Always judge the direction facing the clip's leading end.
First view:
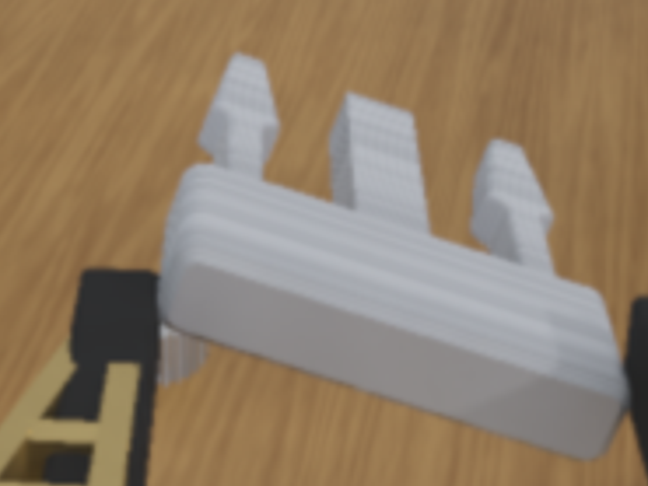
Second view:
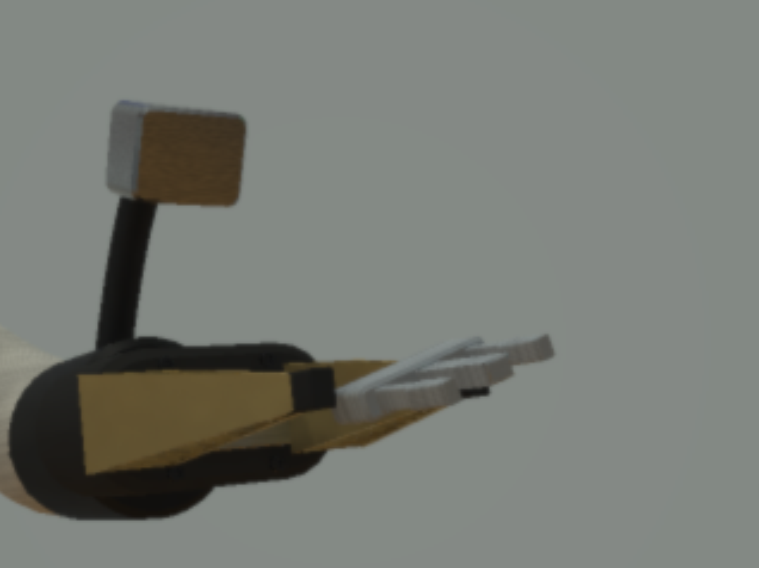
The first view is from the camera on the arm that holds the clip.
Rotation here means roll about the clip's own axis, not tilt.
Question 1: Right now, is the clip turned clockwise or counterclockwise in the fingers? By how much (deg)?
counterclockwise, 17.2°
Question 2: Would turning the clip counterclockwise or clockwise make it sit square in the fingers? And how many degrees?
clockwise, 17.2°
